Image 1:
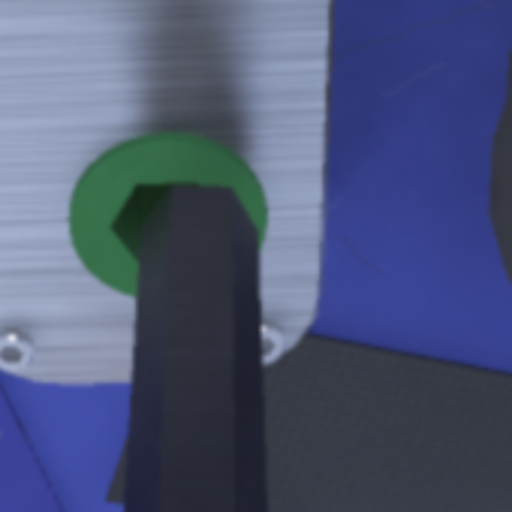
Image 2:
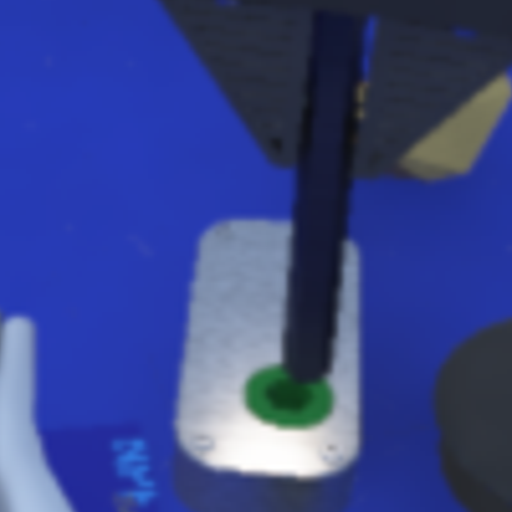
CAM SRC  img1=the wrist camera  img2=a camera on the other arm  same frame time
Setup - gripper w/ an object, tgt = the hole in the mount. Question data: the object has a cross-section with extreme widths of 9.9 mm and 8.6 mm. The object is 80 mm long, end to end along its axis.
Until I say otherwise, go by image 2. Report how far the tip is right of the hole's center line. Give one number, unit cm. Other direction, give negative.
0.26
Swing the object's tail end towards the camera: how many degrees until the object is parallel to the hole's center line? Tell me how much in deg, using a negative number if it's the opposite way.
4
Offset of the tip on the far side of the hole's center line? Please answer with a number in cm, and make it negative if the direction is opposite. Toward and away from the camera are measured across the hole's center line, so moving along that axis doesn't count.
0.28
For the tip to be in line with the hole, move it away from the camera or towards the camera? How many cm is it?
0.28 cm towards
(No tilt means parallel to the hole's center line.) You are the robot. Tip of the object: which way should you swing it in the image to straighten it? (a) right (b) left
b
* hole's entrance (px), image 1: (168, 225)
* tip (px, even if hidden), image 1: (199, 226)
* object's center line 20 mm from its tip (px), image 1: (197, 371)
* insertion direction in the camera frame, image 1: [0.01, -0.73, 0.69]
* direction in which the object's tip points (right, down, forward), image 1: [0.05, -0.67, 0.74]
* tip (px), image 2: (306, 371)
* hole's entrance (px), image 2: (289, 394)
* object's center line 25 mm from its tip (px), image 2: (316, 260)
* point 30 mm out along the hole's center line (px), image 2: (305, 268)
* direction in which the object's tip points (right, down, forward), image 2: [-0.02, 0.81, 0.58]
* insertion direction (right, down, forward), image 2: [-0.04, 0.77, 0.64]
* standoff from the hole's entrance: 0.39 cm
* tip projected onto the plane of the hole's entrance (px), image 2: (304, 386)
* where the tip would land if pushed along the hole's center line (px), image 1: (198, 198)
